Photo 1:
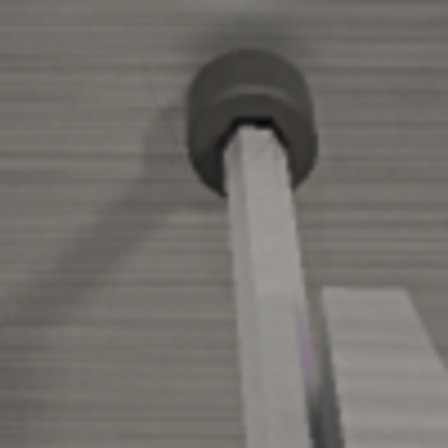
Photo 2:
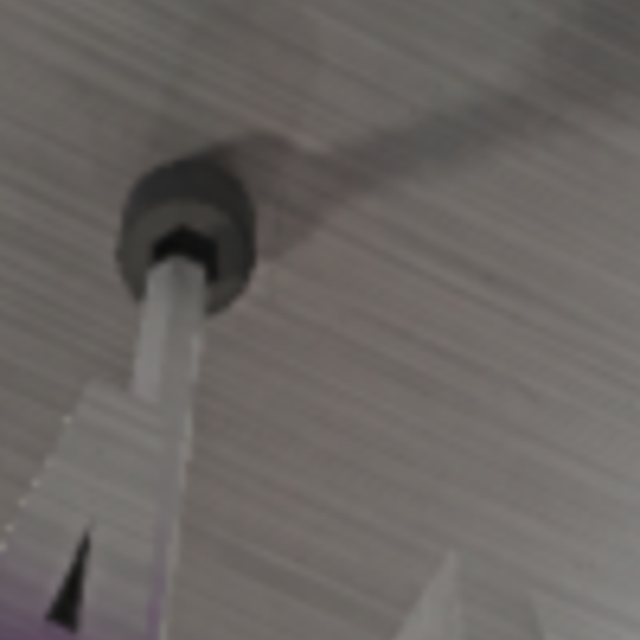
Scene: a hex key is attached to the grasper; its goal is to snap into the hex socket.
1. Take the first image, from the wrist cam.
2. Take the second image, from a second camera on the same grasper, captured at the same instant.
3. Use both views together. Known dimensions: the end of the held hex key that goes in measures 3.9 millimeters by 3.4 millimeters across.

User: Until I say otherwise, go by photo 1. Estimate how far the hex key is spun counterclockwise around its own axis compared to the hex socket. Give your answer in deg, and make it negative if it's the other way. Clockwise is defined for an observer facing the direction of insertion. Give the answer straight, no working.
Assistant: -1

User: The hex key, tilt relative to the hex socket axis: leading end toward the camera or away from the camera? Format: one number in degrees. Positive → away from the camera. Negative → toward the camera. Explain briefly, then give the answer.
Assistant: If it were straight, the hex key would be seen about 28° from end-on
It's seen about 26° from end-on
Its rear end leans 28 - 26 = 2° toward the camera, so its leading end points away from the camera
Answer: 2

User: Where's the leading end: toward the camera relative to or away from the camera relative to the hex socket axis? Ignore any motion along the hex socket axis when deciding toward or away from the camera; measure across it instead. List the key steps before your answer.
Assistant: Photo 1: leading end at (254, 151), hex socket at (252, 147)
Photo 2: leading end at (178, 281), hex socket at (185, 259)
Let g be the gap along the axis, d the offset away from photo 1's camera, and s the offset to the right in photo 1
s ≈ 0.1 mm
In photo 1 it looks 0.3 mm out along the axis: 0.47 g + 0.88 d = 0.3
In photo 2 it looks 1.4 mm out along the axis: 0.41 g - 0.88 d - 0.25 s = 1.4
Solving: g = 2.0 mm, d = -0.7 mm
Answer: Toward

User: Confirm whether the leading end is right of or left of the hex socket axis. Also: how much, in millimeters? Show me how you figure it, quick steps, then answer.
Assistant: Leading end at (254, 151), hex socket at (252, 147)
Gap along the axis ≈ 1.9 mm
Pushed straight in, it lands at (253, 137)
Its miss has a component of 1.3 px right
Scale that way ≈ 15.37 px/mm
Offset = 1.3 / 15.37 = 0.1 mm
Answer: Right, 0.1 mm
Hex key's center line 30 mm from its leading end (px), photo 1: (282, 412)
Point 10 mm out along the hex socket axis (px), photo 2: (178, 329)
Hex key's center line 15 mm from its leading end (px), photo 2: (162, 399)
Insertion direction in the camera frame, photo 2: [0.01, -0.49, 0.87]
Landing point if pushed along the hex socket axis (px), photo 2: (180, 269)
